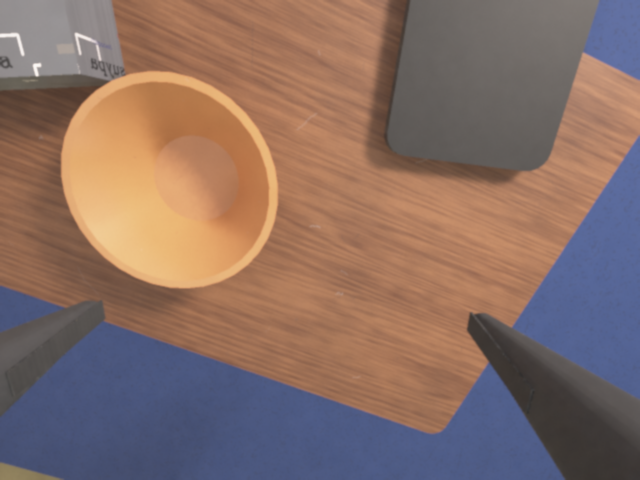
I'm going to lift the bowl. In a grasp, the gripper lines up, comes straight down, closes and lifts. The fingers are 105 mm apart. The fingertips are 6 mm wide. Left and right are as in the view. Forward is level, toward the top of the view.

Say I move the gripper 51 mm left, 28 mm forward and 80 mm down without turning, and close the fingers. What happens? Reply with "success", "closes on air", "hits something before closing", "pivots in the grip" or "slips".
success
